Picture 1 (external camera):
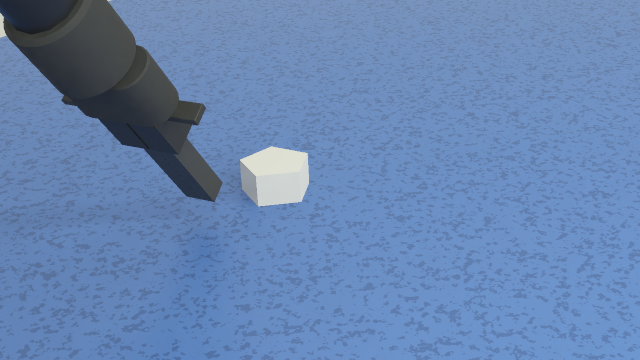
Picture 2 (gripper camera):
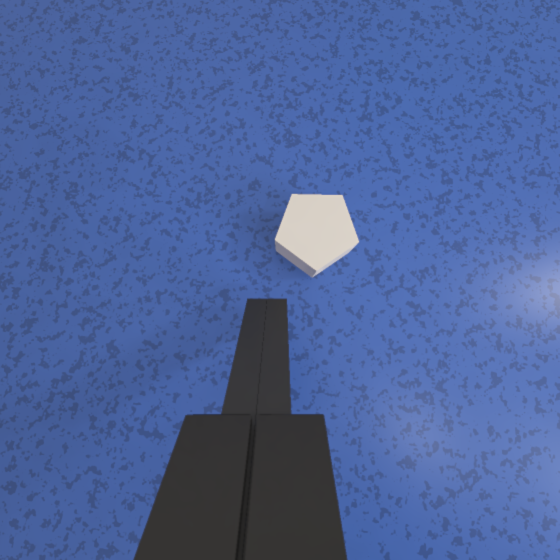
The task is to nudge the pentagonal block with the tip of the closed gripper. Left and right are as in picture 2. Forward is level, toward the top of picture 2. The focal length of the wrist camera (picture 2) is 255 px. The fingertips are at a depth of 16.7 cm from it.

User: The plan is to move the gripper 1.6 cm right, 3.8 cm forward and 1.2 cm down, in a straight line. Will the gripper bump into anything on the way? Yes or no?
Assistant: Yes

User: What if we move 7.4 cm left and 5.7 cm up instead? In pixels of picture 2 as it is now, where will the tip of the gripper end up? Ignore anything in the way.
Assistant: (92, 303)
